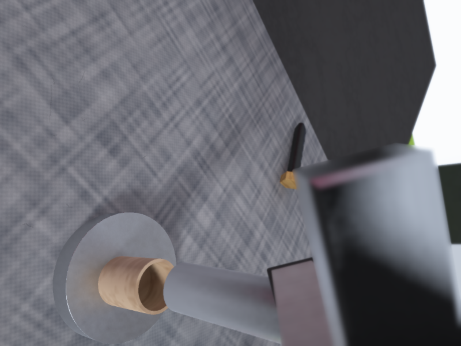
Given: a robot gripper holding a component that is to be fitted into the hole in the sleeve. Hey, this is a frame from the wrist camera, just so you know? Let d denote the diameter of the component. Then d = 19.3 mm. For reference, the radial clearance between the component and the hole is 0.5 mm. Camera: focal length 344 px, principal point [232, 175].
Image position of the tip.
[181, 286]

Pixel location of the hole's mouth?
[158, 286]

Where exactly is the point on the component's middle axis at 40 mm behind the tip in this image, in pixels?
[265, 306]

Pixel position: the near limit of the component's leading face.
[164, 284]

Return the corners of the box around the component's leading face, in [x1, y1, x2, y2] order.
[163, 262, 198, 311]

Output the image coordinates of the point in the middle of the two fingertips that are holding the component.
[300, 305]

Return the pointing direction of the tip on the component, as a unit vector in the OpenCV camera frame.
[-0.79, 0.04, 0.61]

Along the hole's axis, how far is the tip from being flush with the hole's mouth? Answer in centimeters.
1.58 cm

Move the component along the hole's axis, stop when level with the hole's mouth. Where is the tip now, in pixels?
[156, 283]

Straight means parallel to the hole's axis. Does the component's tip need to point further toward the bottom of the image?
Yes

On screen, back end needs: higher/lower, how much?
Higher, 3°

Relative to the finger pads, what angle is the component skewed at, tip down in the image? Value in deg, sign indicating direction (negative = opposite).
-4

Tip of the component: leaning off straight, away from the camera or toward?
Toward

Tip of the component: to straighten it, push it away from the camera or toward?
Away

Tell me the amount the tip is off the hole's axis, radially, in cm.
0.14 cm
